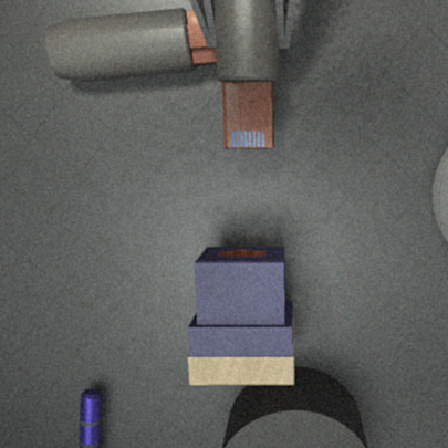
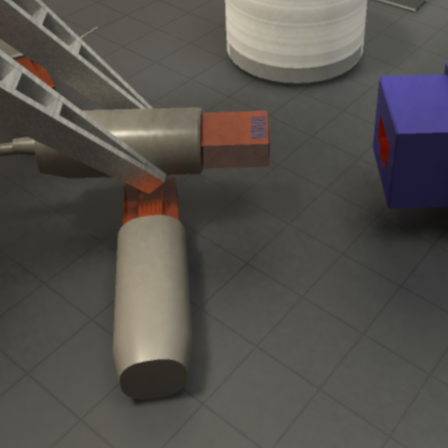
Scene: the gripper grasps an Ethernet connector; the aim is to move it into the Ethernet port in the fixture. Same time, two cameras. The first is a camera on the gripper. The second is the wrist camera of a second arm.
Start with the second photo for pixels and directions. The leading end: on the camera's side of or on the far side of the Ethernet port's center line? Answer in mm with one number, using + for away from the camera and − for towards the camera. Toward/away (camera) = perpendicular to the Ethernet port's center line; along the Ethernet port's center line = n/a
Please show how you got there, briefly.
The second photo: leading end at (268, 138), Ethernet port at (383, 141)
The first photo: leading end at (249, 148), Ethernet port at (242, 253)
Let g be the gap along the axis, d the offset away from the second photo's camera, and s the offset downward in the second photo
s ≈ -1.6 mm
In the second photo it looks 25.8 mm out along the axis: 0.98 g + 0.19 d = 25.8
In the first photo it looks 2.5 mm across the axis (right is positive): 0.83 d - 0.55 s = 2.5
Solving: g = 25.9 mm, d = 2.0 mm
So: +2.0
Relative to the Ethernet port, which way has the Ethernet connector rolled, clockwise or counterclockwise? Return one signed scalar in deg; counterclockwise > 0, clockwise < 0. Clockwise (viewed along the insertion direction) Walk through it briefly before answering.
Across its leading end, its midline runs from (268, 152) to (268, 122)
Matched to the Ethernet port, that would run from (268, 153) to (268, 122)
So it's rolled about 2° clockwise
So: -2
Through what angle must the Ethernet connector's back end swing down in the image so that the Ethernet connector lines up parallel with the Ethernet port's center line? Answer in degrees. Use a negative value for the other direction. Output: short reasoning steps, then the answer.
Leading end at (268, 138)
30 mm back along its center line: (133, 142)
If it were straight, that would be at (133, 142)
The difference has a component of 0.0 px down in the image
At about 4.52 px/mm, that's 0.0 / 4.52 = 0.0 mm
Its back end leans asin(0.0 / 30) = 0° that way
So: 0
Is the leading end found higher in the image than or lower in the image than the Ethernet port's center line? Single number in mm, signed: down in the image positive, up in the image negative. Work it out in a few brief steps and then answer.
Leading end at (268, 138), Ethernet port at (383, 141)
Gap along the axis ≈ 25.9 mm
Pushed straight in, it lands at (381, 134)
Its miss has a component of 6.9 px up in the image
Scale that way ≈ 4.4 px/mm
Offset = 6.9 / 4.4 = 1.6 mm
So: -1.6
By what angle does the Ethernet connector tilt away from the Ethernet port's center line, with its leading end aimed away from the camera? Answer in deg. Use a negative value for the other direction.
0
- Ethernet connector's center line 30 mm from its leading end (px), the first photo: (246, 11)
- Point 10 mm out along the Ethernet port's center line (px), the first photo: (241, 214)
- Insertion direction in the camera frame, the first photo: [0.00, 0.95, 0.32]
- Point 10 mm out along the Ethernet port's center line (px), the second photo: (339, 142)
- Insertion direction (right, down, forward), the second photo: [1.00, -0.02, 0.10]
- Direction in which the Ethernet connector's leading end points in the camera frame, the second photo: [1.00, -0.02, 0.10]
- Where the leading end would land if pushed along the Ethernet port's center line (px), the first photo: (252, 253)
